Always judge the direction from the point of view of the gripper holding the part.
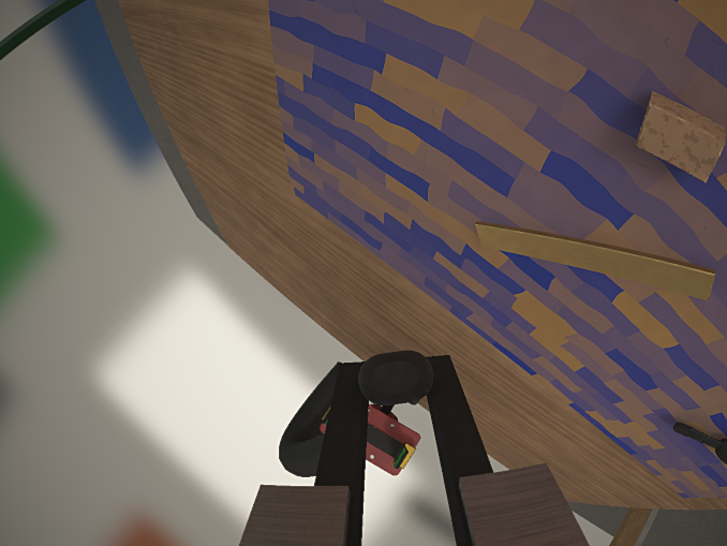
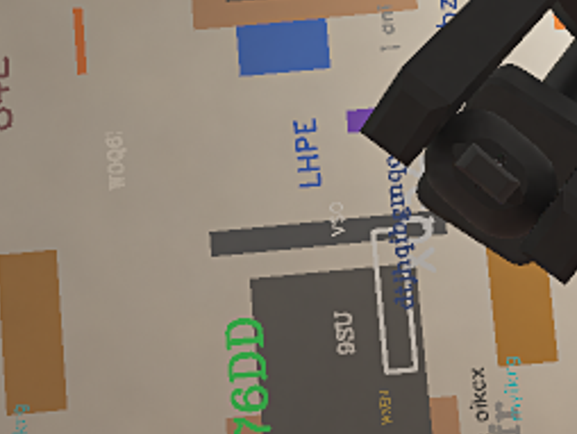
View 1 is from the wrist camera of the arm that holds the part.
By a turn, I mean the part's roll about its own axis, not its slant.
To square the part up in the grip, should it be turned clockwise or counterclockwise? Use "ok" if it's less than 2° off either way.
clockwise
